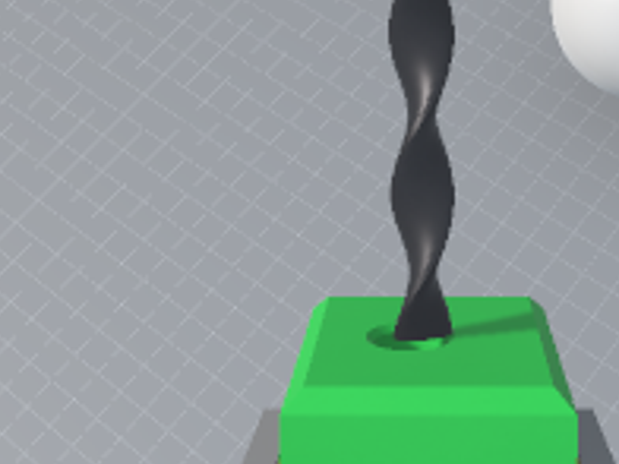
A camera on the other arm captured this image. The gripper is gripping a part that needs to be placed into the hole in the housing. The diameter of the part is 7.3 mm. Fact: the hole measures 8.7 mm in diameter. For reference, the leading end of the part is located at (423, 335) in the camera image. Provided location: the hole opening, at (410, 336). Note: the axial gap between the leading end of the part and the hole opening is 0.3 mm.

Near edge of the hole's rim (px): (409, 348)
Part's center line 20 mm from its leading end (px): (422, 166)
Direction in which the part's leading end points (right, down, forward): [0.00, 0.98, 0.20]
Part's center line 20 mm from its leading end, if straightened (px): (422, 164)
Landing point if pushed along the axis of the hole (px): (423, 337)
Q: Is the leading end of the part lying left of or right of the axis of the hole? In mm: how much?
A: 1.5 mm right
